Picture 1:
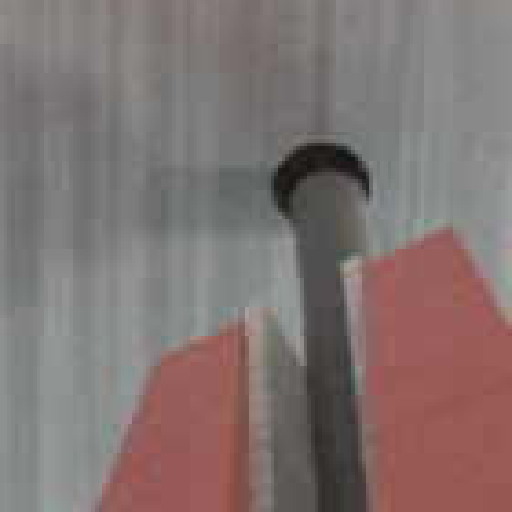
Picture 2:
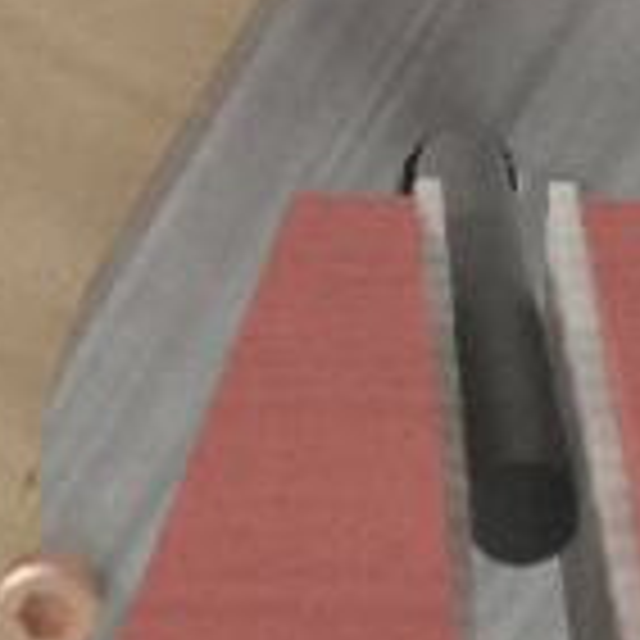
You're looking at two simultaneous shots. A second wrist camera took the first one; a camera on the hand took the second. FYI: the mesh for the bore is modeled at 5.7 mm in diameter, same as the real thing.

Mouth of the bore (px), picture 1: (321, 187)
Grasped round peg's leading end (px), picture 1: (327, 202)
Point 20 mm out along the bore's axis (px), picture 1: (345, 372)
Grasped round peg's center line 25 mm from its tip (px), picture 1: (359, 469)
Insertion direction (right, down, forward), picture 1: [-0.02, -0.36, 0.93]
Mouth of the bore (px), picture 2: (458, 187)
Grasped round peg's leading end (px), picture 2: (461, 170)
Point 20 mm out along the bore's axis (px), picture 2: (481, 403)
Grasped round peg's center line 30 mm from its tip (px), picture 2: (518, 493)
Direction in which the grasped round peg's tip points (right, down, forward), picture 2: [-0.02, -0.25, 0.97]
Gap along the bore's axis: 0.3 mm
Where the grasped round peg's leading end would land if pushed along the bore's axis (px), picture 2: (460, 168)
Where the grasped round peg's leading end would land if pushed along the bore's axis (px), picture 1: (327, 200)
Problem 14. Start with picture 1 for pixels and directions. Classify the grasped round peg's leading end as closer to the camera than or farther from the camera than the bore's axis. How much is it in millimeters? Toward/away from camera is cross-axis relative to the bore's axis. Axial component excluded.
Farther, 1.0 mm
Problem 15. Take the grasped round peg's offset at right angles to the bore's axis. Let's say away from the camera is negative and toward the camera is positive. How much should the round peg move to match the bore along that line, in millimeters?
+1.0 mm
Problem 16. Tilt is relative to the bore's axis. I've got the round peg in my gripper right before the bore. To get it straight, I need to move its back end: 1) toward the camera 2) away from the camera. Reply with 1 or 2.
1
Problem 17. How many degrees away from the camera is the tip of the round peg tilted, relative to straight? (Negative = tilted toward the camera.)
-2.8°
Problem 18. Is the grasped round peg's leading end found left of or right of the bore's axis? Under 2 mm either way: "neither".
neither
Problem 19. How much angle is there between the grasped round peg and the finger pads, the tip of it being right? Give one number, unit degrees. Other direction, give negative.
1.4
